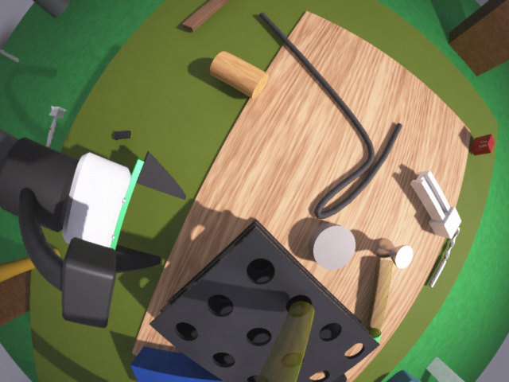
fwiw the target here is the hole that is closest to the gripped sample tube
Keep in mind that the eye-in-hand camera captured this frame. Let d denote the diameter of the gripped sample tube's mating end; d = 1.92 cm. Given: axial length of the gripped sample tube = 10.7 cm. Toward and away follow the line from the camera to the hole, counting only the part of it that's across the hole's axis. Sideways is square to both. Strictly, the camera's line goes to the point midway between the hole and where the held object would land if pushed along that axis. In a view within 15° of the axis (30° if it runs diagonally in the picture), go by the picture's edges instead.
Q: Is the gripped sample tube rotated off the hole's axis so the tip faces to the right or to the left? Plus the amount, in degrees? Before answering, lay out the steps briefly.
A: Tip at [302, 310]
50 mm back along its center line: [286, 355]
If it were straight, that would be at [318, 352]
The difference has a component of 31.3 px to the left
At about 1.76 px/mm, that's 31.3 / 1.76 = 17.8 mm
Its back end leans asin(17.8 / 50) = 21° that way, so its tip points to the right
Answer: right, 21°
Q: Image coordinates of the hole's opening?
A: [299, 306]
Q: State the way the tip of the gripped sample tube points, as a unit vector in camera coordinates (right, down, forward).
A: [0.36, -0.06, 0.93]
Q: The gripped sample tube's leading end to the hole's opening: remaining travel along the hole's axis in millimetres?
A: 10.2 mm
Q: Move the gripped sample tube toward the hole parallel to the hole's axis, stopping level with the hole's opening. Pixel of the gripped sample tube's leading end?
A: [299, 304]
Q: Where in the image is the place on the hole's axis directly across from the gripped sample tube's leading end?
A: [301, 312]
